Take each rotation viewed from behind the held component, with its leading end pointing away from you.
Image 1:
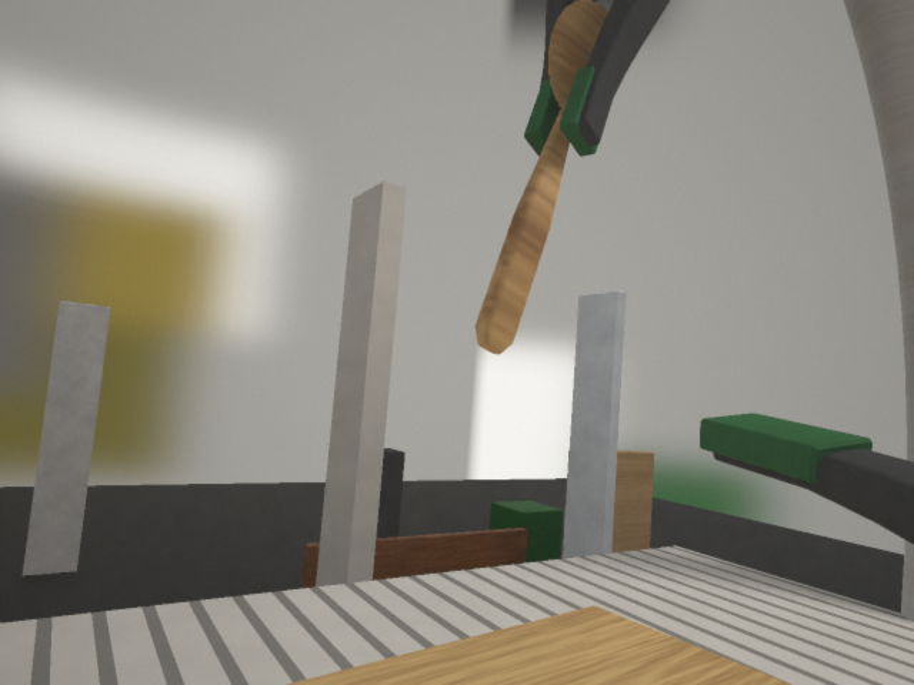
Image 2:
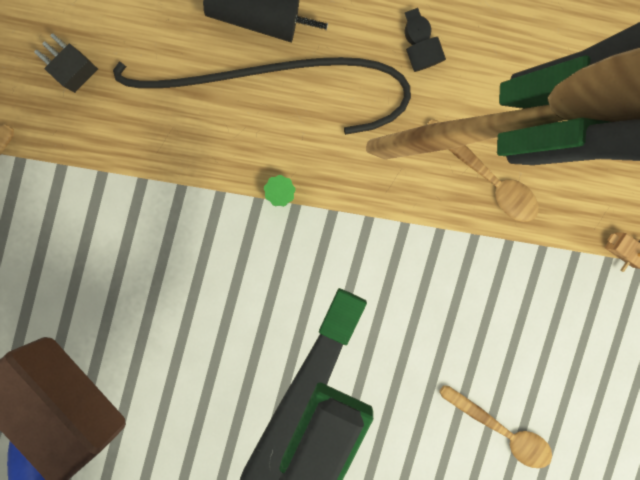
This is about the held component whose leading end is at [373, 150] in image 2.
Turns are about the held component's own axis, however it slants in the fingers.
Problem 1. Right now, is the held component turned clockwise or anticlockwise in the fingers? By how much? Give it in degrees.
15.6° clockwise
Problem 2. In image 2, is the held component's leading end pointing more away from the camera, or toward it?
Away
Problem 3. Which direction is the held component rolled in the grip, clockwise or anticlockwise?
Clockwise
